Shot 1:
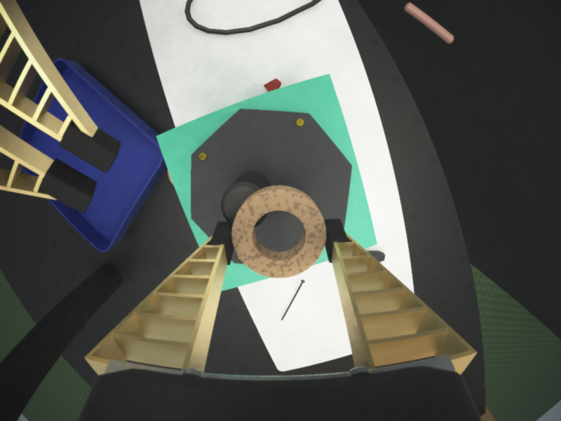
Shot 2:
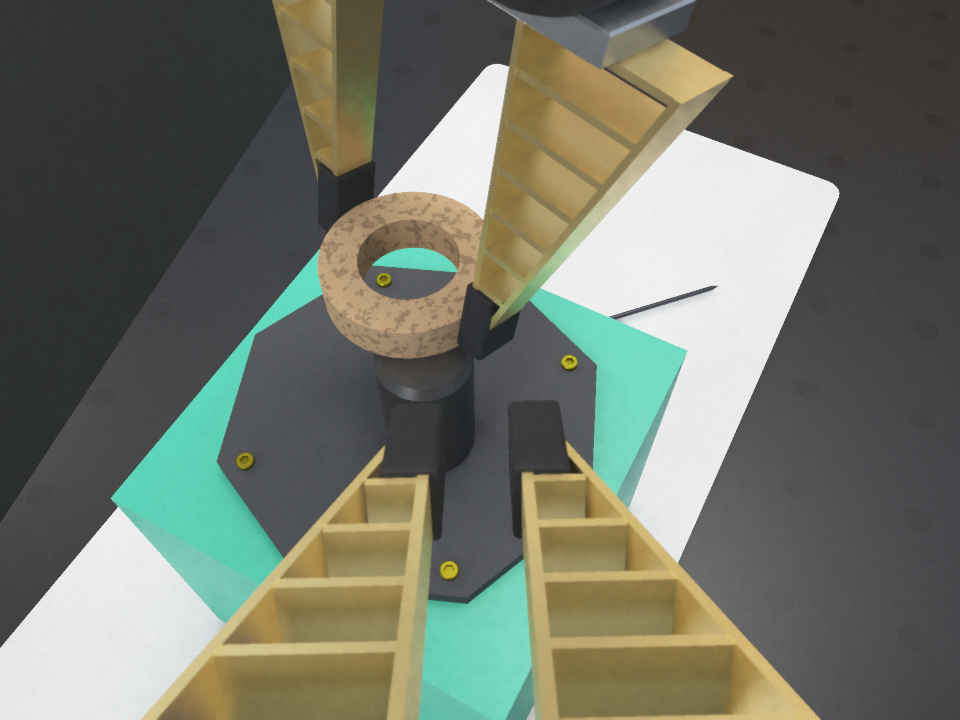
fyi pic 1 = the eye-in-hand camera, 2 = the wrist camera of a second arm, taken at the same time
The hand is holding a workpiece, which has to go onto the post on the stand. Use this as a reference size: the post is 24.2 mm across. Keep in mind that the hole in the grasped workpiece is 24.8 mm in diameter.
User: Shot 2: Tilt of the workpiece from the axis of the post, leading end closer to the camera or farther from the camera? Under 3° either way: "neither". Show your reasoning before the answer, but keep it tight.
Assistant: If it were straight, the workpiece would be seen about 38° from end-on
It's seen about 38° from end-on
Its rear end leans 38 - 38 = 0°
Answer: neither

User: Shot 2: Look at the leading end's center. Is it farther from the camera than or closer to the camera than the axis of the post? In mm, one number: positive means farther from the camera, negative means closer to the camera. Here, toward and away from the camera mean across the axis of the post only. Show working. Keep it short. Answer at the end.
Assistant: Shot 2: leading end at [411, 285], post at [423, 353]
Shot 1: leading end at [279, 228], post at [243, 207]
Let g be the gap along the axis, d the offset away from shot 2's camera, and s the offset to the right in shot 2
s ≈ -1.1 mm
In shot 2 it looks 17.2 mm out along the axis: 0.55 g + 0.83 d = 17.2
In shot 1 it looks 20.3 mm across the axis (right is positive): 0.99 d - 0.14 s = 20.3
Solving: g = 0.6 mm, d = 20.3 mm
Answer: +20.3
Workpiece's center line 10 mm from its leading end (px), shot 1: [278, 235]
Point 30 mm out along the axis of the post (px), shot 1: [234, 226]
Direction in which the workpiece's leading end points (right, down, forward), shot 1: [0.00, -0.25, 0.97]
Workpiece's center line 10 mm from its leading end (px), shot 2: [408, 260]
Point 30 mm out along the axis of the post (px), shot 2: [415, 274]
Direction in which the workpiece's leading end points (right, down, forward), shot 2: [0.01, 0.54, 0.84]
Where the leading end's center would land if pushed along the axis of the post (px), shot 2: [411, 286]
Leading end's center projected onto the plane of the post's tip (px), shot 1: [279, 228]
